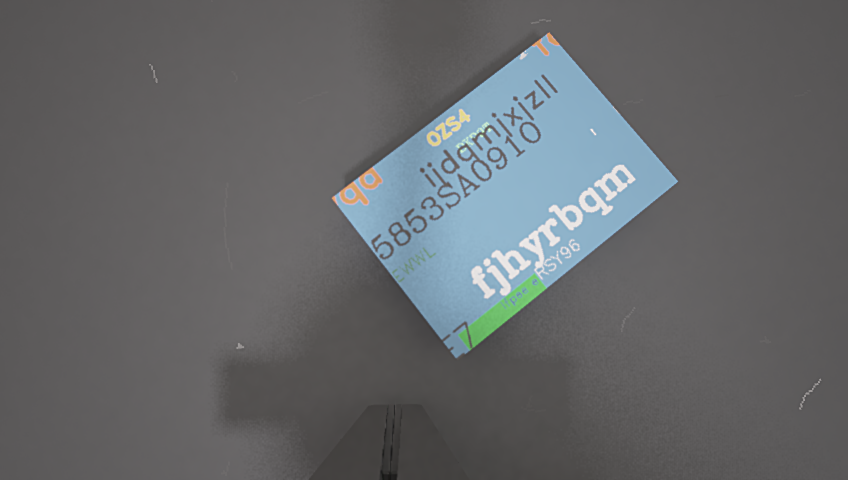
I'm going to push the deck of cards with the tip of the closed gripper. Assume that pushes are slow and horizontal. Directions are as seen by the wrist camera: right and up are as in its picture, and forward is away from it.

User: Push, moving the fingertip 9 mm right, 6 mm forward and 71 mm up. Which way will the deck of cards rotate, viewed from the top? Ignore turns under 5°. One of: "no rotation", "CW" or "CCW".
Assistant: CW
